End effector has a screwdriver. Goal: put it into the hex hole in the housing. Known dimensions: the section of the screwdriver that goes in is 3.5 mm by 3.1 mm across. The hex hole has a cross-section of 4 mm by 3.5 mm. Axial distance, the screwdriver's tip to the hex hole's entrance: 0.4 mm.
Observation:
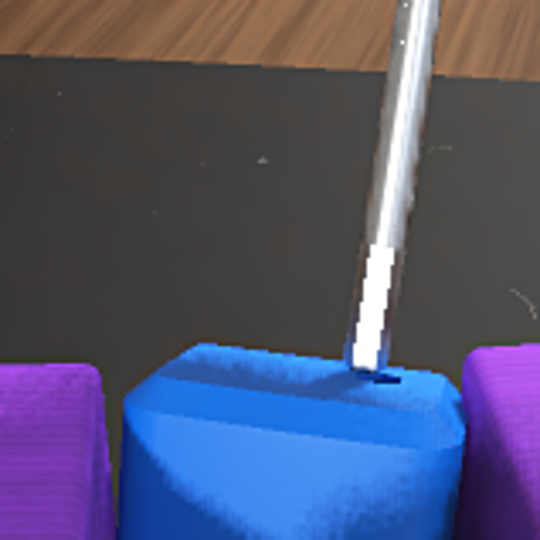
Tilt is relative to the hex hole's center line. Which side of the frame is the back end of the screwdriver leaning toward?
Right
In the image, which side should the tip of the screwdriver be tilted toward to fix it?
Right
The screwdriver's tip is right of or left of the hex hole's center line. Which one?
left
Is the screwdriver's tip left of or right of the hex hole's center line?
left
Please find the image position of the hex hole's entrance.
[379, 378]
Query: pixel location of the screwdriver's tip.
[364, 367]
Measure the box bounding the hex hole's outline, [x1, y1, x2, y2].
[356, 372, 402, 383]
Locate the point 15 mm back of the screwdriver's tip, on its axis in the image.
[393, 182]
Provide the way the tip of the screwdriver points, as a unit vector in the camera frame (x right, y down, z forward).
[-0.14, 0.98, 0.10]
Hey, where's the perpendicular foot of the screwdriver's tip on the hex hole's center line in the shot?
[380, 373]
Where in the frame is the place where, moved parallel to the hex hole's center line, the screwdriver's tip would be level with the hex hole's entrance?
[363, 372]
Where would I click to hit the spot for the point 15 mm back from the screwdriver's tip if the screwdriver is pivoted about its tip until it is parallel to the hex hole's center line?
[382, 180]
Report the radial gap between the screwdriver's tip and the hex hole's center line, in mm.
2.0
